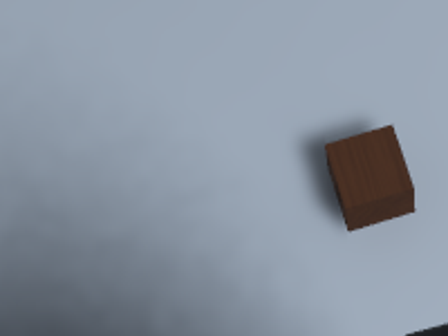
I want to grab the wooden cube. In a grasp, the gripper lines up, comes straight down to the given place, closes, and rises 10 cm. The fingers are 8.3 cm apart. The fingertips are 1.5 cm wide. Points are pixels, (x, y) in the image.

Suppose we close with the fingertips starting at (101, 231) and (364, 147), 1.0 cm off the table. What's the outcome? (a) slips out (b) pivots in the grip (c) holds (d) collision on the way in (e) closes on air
d
